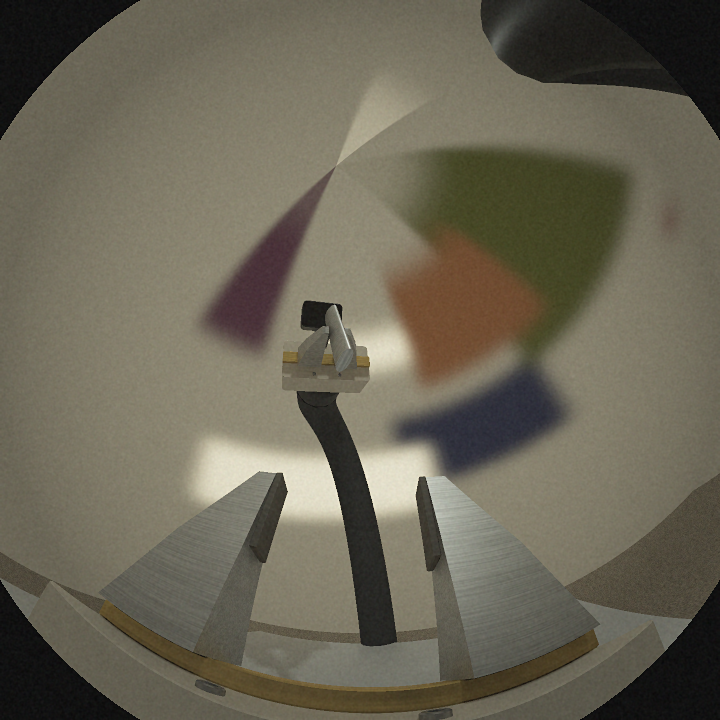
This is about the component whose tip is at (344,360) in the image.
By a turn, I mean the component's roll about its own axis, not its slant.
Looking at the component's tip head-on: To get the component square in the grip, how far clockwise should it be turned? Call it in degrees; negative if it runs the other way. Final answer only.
-18
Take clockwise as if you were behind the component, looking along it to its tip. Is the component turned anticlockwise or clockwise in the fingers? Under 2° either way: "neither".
anticlockwise
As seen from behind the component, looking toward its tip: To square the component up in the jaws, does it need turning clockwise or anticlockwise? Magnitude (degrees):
18° clockwise
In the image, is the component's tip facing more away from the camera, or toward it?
toward
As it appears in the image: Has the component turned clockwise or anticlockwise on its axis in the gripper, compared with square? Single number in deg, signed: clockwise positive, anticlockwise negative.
+18
